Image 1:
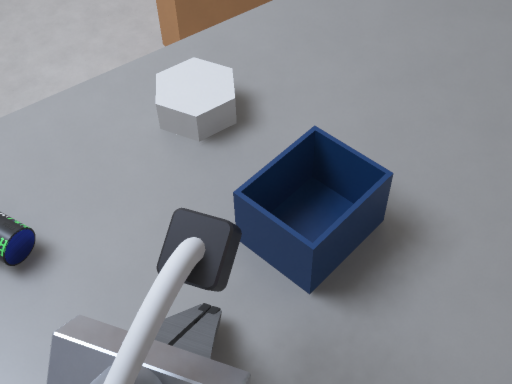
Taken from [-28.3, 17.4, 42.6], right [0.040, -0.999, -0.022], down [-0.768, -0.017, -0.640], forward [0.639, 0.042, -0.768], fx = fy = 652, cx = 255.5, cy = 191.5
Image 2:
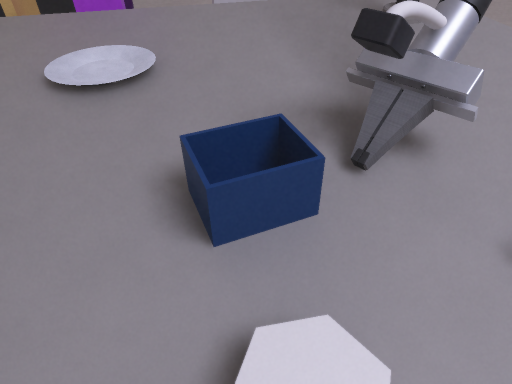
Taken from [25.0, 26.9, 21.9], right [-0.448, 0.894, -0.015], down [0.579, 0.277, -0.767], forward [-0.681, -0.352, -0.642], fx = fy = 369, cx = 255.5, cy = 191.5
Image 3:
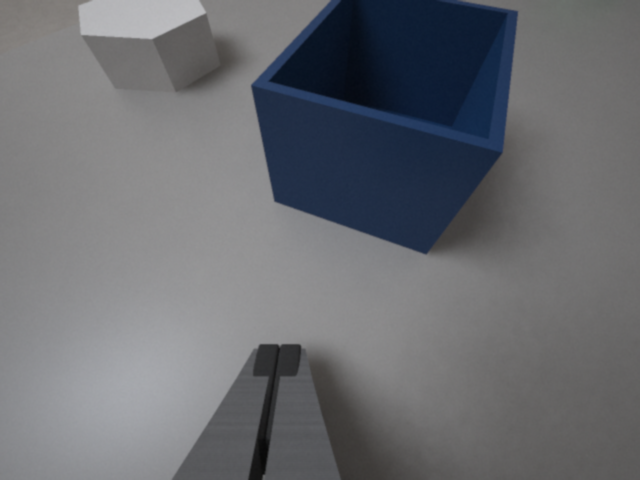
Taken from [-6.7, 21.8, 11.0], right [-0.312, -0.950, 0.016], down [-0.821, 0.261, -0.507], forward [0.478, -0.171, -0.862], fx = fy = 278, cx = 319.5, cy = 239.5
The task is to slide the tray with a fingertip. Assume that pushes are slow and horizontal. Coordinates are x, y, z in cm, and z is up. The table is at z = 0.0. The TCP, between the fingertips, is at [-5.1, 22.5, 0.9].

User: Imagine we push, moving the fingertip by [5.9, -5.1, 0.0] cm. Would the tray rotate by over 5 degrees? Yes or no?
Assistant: No
